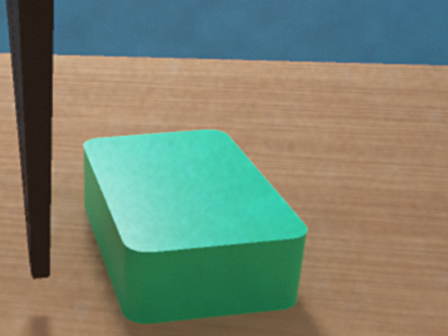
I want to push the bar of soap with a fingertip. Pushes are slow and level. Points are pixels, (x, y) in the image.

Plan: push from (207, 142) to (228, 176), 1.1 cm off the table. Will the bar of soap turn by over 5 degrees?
Yes
